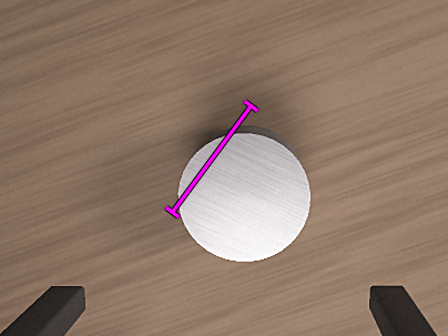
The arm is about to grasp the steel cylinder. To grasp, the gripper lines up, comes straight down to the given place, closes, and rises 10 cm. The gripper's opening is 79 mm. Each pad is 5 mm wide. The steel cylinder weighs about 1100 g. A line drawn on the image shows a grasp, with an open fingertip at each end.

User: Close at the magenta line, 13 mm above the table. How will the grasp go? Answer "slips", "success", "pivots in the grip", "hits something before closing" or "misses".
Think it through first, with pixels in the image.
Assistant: Open fingertips: [172, 212] and [251, 105]
Way in: clear.
The fingers overlap it by 26 mm from their tips.
They meet a corner or a slope.
That's too steep for friction to hold.
Answer: slips
